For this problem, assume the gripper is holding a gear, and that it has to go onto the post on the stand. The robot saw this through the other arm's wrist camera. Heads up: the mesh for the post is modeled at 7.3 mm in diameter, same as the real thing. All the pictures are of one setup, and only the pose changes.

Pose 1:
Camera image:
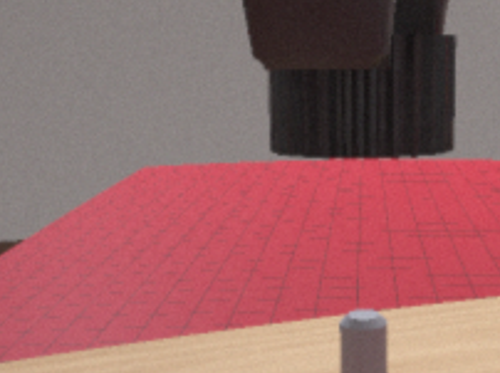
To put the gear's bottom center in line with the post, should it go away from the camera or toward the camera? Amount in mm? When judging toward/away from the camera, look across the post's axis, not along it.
0.0 mm

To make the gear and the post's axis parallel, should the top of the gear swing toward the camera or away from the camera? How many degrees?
0 degrees

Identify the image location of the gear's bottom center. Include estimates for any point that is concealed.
(362, 148)

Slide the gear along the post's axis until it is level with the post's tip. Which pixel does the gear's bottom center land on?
(363, 314)

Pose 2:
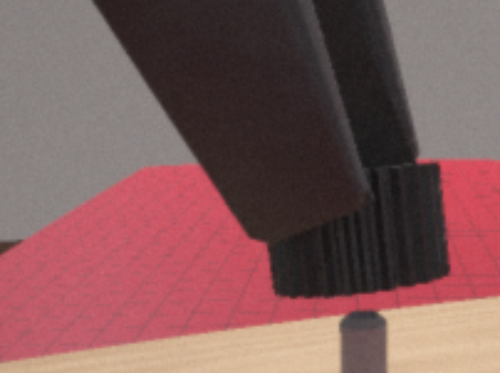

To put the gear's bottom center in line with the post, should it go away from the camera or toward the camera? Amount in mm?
Away, 1.3 mm

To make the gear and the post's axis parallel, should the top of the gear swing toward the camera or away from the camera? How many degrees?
Toward, 8 degrees

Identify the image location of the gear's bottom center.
(361, 281)

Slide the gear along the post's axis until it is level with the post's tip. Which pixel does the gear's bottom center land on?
(362, 317)

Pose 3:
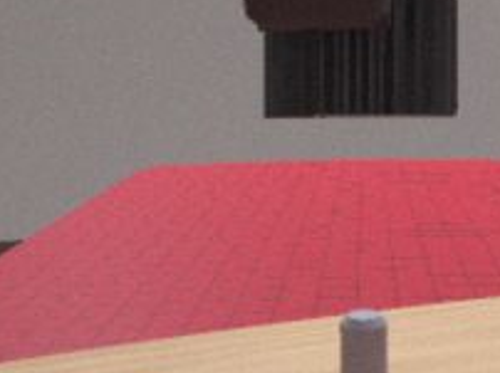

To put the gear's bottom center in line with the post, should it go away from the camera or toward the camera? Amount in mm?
Away, 5.2 mm

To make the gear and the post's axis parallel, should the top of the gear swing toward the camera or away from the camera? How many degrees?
Toward, 5 degrees

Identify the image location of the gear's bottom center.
(360, 116)

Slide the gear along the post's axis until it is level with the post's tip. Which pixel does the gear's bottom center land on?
(362, 325)

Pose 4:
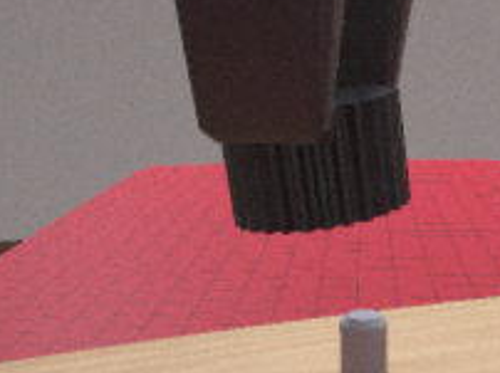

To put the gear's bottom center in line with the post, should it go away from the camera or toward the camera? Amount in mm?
Toward, 2.0 mm

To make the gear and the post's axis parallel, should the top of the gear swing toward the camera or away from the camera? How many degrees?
Away, 3 degrees

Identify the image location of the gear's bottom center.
(322, 208)

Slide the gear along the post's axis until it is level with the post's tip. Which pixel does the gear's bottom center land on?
(324, 311)

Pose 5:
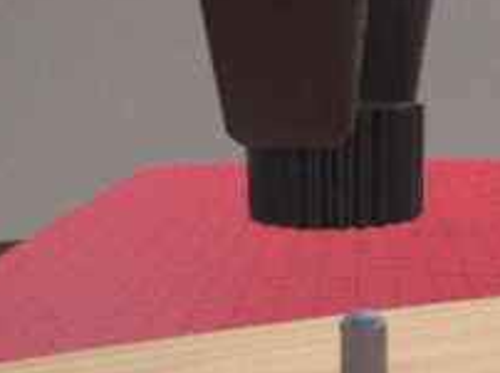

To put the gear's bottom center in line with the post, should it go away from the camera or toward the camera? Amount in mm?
Toward, 4.1 mm

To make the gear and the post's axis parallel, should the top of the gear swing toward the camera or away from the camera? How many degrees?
0 degrees

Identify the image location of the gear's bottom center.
(335, 212)

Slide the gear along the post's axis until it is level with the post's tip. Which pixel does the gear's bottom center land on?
(337, 307)
